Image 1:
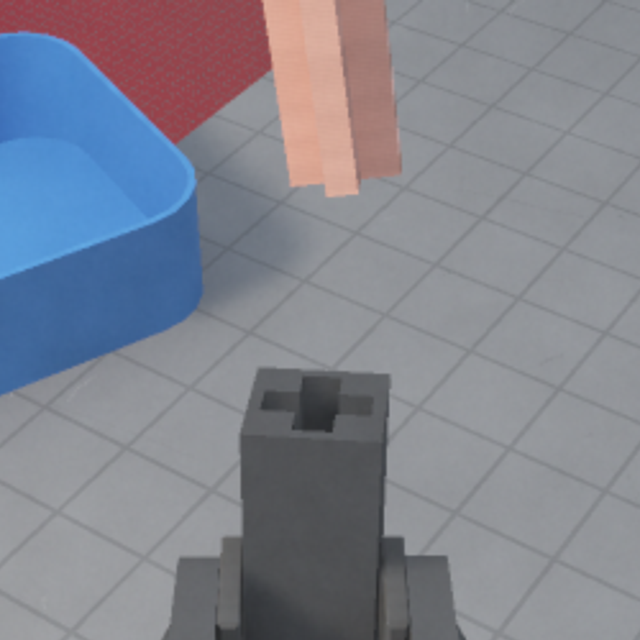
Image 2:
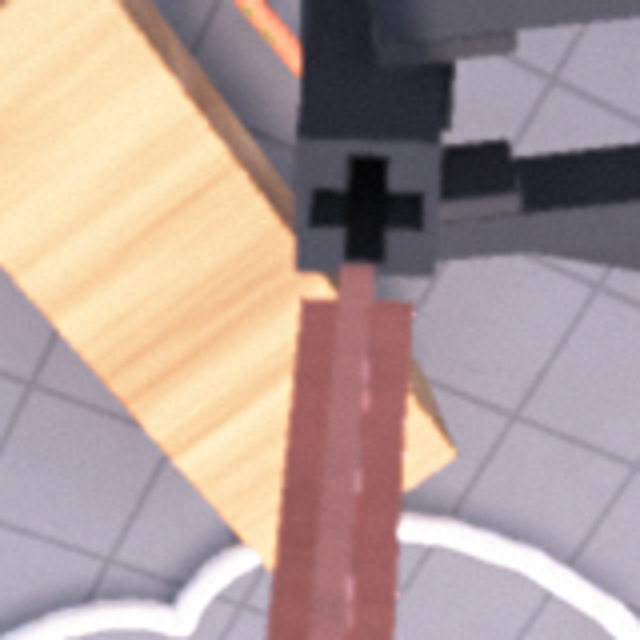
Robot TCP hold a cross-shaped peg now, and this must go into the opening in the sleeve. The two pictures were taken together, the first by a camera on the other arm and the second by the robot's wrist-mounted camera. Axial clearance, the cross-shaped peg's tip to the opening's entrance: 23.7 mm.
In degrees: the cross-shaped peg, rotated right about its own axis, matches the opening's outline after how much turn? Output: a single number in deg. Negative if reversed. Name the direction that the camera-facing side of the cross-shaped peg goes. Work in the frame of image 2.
0
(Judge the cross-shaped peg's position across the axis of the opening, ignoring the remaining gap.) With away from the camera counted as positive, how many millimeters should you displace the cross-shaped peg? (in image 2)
2.5 mm
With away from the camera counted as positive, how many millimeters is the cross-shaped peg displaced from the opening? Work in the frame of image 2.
-2.5 mm
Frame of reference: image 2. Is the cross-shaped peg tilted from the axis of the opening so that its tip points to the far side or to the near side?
Near side
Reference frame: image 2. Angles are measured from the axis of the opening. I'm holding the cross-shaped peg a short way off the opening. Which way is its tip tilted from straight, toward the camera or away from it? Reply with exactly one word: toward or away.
toward
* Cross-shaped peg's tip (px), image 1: [346, 175]
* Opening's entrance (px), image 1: [317, 403]
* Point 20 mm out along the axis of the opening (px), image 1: [319, 213]
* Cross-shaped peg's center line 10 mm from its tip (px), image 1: [332, 63]
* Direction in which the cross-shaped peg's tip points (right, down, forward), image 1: [0.14, 0.80, 0.58]
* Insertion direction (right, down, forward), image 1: [0.00, 0.79, 0.61]
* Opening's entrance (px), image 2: [366, 209]
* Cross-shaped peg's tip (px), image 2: [356, 312]
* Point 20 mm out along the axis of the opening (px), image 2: [358, 316]
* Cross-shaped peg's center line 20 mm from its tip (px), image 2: [344, 465]
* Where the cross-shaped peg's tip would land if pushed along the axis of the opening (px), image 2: [366, 185]
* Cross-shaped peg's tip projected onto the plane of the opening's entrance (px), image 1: [342, 404]
